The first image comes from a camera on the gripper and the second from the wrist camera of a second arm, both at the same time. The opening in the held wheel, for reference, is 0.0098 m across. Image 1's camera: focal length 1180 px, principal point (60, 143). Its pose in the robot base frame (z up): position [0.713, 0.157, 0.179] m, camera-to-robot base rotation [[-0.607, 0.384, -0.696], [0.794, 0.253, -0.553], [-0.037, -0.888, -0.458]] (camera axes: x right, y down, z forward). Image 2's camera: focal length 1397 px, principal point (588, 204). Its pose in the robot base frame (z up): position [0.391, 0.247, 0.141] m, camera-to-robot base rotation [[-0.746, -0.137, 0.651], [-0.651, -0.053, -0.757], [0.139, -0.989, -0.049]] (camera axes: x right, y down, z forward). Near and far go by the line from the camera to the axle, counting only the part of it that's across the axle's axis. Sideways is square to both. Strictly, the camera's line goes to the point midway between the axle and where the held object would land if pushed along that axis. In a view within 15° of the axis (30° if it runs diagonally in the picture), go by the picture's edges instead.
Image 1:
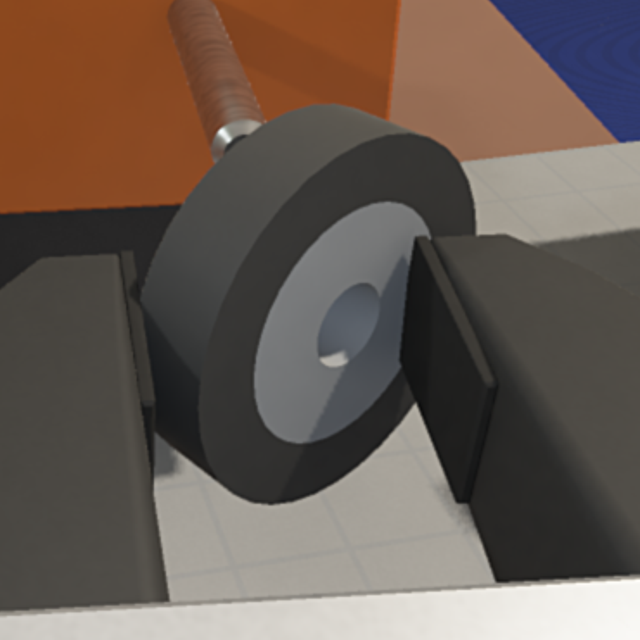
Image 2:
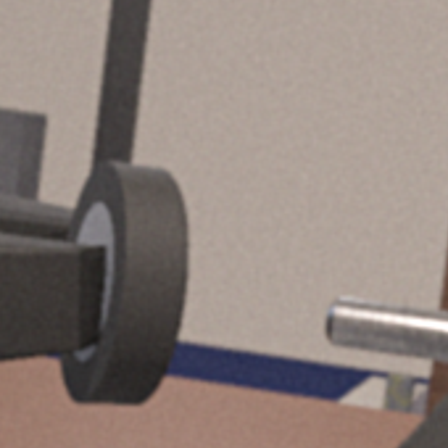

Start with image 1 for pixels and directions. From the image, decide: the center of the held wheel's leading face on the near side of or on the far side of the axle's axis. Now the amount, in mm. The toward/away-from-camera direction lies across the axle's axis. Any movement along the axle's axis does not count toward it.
near side, 1.9 mm
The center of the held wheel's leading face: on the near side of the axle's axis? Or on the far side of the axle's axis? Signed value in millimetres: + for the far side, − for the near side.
-1.9
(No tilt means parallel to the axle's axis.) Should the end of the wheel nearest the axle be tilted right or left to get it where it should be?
right
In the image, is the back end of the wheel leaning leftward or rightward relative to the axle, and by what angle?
Rightward, 33°
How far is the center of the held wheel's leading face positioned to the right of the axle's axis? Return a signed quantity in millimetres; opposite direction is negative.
-2.0
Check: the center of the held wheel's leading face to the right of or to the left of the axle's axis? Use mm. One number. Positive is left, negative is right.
2.0
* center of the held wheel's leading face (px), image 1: (275, 283)
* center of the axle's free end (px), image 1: (244, 153)
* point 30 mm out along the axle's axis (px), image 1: (290, 273)
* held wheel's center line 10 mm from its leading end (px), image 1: (343, 322)
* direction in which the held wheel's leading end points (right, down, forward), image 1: [-0.60, -0.33, 0.73]
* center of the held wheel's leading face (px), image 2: (150, 286)
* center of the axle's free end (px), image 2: (329, 320)
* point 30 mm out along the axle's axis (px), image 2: (163, 296)
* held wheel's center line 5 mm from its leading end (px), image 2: (122, 283)
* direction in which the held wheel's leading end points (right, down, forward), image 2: [0.83, 0.12, 0.55]
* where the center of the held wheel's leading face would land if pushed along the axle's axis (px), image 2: (332, 312)
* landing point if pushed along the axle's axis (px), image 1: (226, 147)
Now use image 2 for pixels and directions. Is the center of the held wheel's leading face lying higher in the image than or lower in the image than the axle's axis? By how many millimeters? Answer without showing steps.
higher, 1.5 mm
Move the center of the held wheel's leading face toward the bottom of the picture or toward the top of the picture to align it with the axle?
down
